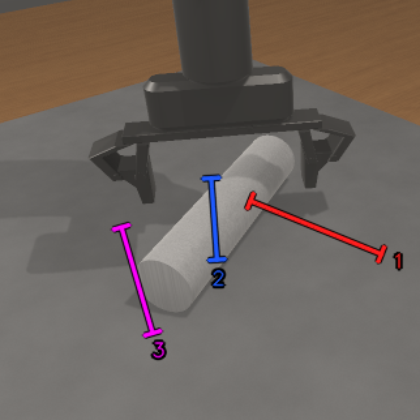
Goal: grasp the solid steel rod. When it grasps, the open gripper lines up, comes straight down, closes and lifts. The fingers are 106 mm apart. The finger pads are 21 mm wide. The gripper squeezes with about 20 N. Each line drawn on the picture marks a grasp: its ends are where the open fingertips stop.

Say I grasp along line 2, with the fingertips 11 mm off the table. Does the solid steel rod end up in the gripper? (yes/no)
no
